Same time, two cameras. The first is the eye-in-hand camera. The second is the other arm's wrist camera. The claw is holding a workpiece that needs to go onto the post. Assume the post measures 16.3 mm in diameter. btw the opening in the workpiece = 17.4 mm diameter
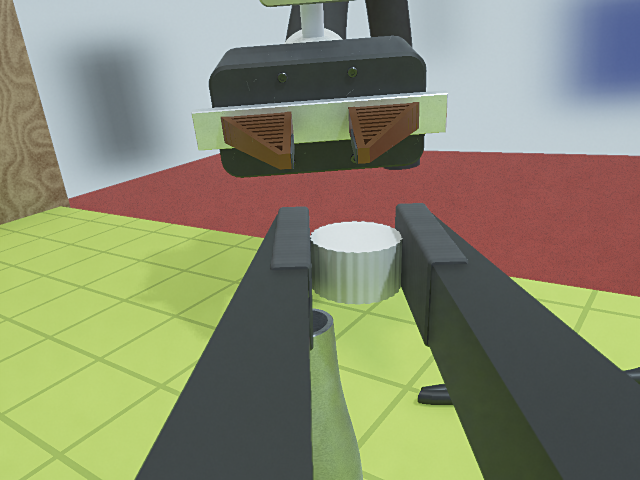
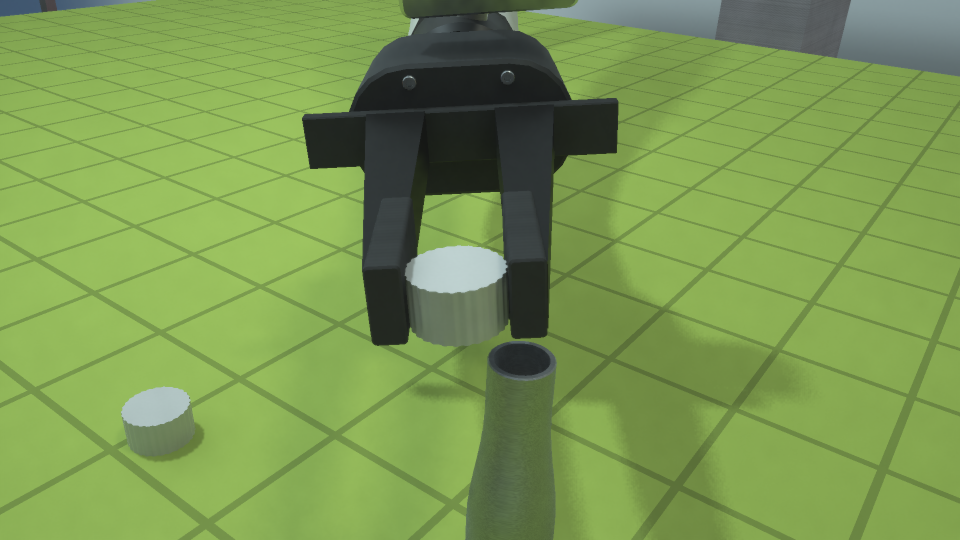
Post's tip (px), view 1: (302, 322)
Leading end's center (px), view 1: (355, 284)
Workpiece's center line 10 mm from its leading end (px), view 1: (355, 247)
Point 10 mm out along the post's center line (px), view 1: (298, 288)
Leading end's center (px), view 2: (459, 319)
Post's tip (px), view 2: (522, 359)
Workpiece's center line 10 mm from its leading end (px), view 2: (456, 280)
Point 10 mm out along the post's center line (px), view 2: (524, 322)
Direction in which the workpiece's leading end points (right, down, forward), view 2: [0.05, 0.89, 0.46]
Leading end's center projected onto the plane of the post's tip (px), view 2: (458, 355)
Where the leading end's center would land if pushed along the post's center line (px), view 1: (358, 317)

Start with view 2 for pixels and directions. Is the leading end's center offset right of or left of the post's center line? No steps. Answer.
Left

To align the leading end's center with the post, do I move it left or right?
Right

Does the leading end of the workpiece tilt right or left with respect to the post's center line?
Right

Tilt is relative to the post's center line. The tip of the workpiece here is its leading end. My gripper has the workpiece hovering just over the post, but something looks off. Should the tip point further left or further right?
Further left.

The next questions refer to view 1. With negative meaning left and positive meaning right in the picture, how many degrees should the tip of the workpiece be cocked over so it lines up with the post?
5°

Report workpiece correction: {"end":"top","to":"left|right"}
{"end":"top","to":"left"}
